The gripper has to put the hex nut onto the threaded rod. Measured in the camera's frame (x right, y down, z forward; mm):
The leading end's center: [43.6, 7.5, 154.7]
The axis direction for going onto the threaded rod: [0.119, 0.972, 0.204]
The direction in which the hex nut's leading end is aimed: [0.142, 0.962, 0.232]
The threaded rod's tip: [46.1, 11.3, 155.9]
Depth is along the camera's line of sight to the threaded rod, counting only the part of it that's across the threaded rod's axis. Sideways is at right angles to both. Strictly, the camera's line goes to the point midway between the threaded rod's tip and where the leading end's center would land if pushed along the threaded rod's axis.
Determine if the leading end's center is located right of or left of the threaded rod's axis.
left
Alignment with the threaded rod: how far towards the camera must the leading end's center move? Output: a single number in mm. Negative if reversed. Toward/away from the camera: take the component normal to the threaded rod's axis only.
-0.9
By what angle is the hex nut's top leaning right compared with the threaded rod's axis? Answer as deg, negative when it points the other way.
-1
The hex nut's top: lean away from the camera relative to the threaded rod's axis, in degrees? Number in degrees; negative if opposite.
-2
